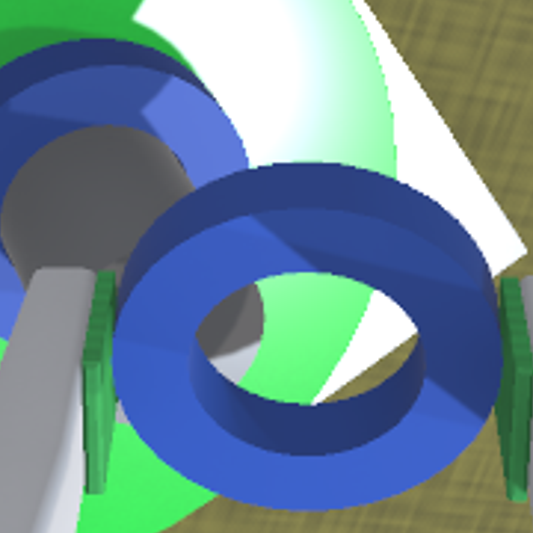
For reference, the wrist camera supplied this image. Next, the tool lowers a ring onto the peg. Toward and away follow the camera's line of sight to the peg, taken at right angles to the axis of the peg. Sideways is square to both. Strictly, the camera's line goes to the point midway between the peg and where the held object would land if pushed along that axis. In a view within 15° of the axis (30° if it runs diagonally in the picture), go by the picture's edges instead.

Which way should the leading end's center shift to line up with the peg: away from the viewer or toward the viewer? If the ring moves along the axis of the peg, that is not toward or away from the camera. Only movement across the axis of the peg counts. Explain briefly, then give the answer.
Leading end at (307, 315), peg at (163, 335)
Gap along the axis ≈ 13.6 mm
Pushed straight on, it lands at (261, 247)
Its miss has a component of 25.4 px toward the viewer
Scale that way ≈ 8.2 px/mm
Offset = 25.4 / 8.2 = 3.1 mm
Final answer: Away
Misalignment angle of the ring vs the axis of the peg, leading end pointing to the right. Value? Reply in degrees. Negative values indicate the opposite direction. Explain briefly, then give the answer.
Leading end at (307, 315)
10 mm back along its center line: (306, 384)
If it were straight, that would be at (343, 371)
The difference has a component of 38.4 px to the left
At about 11.03 px/mm, that's 38.4 / 11.03 = 3.5 mm
Its rear end leans asin(3.5 / 10) = 20° that way, so its leading end points to the right
Final answer: 20
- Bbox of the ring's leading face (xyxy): [118, 160, 496, 456]
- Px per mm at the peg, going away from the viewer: 8.2
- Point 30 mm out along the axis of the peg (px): (258, 508)
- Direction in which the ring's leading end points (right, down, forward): [0.02, -0.57, 0.82]
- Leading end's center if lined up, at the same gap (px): (203, 409)
